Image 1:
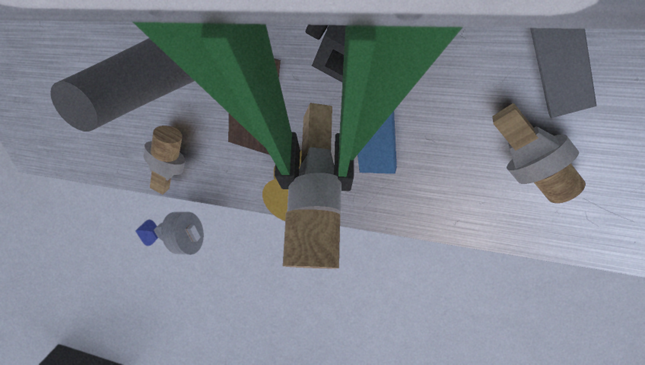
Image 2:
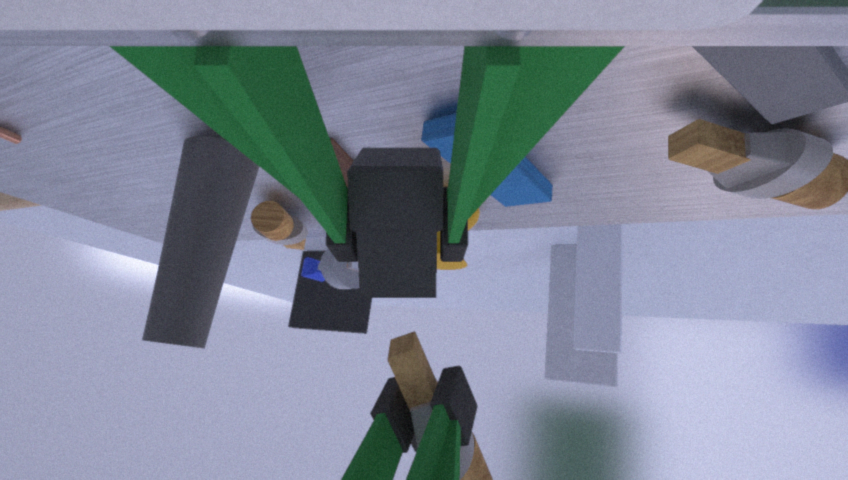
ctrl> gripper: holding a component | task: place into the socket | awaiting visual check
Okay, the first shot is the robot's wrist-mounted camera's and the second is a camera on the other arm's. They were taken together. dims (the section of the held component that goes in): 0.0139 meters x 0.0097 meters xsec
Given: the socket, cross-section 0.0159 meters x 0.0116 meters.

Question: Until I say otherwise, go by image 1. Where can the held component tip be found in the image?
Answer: (317, 110)

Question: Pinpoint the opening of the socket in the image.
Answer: (340, 64)

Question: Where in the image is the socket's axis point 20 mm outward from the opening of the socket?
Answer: (322, 101)

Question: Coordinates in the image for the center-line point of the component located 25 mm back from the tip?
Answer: (315, 165)

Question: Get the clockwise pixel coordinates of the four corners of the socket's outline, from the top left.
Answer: (333, 49), (356, 62), (346, 77), (324, 66)

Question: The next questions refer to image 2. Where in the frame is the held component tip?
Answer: (401, 344)

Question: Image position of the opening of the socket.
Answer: (400, 278)

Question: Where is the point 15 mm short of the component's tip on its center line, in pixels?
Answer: (417, 379)

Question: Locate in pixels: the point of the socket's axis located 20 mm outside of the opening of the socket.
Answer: (401, 331)

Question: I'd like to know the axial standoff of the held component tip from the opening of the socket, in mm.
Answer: 25 mm

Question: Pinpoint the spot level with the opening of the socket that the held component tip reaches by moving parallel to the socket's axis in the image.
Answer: (400, 278)

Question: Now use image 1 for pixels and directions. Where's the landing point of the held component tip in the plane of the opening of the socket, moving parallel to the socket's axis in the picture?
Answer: (340, 64)

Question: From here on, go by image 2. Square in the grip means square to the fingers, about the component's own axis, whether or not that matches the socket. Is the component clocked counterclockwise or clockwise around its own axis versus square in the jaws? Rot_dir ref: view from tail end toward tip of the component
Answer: Clockwise

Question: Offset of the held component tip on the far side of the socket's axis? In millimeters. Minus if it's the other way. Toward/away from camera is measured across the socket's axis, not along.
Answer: 0

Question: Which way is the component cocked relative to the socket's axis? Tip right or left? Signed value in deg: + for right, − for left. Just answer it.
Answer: -21

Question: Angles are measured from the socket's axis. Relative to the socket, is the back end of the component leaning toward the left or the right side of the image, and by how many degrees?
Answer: Toward the right side, 21 degrees

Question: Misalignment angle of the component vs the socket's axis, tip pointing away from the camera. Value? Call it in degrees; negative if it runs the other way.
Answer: 6

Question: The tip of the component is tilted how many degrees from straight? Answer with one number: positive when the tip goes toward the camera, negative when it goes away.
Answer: -6°
